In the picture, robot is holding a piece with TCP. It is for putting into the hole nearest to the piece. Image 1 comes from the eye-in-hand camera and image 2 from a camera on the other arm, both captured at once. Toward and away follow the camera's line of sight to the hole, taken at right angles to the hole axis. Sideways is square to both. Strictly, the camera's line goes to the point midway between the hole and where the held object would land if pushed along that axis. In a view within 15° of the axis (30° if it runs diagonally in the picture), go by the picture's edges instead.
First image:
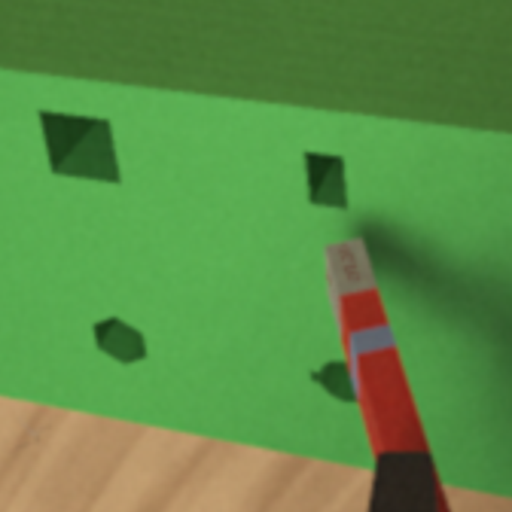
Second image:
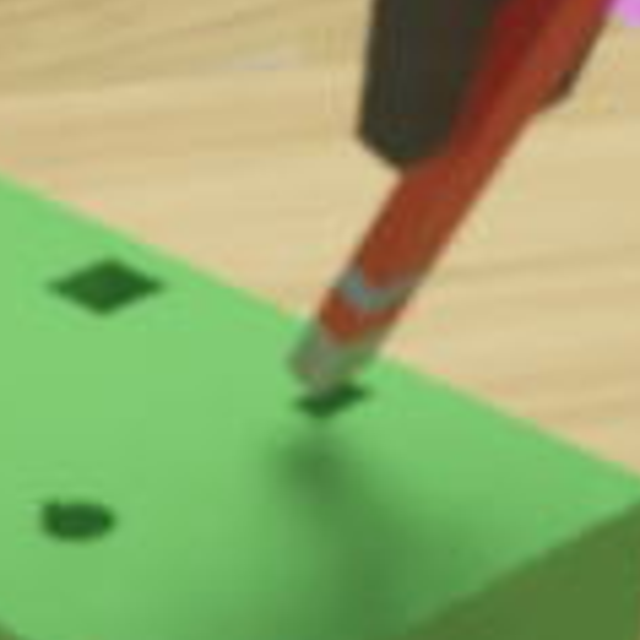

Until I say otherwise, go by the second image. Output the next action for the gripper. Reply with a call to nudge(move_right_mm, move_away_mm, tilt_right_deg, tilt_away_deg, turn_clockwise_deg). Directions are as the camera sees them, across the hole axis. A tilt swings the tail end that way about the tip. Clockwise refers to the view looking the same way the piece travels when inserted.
nudge(0.7, 7.1, -20, 24, -2)
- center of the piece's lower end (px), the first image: [344, 265]
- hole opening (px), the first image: [325, 182]
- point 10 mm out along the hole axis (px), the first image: [295, 237]
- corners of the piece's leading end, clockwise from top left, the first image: [324, 245], [361, 238], [363, 285], [327, 293]
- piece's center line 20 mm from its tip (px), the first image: [386, 403]
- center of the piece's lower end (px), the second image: [325, 366]
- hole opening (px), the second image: [331, 397]
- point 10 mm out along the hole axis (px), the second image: [335, 303]
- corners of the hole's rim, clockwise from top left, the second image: [284, 402], [342, 374], [378, 391], [320, 420]
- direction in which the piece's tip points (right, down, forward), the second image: [-0.19, 0.44, 0.88]
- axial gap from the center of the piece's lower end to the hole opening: 7.2 mm
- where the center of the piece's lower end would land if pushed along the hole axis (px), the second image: [322, 434]
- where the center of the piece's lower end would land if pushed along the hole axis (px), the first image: [364, 224]
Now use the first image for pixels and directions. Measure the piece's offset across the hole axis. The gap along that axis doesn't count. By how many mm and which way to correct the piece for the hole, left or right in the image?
6.3 mm left
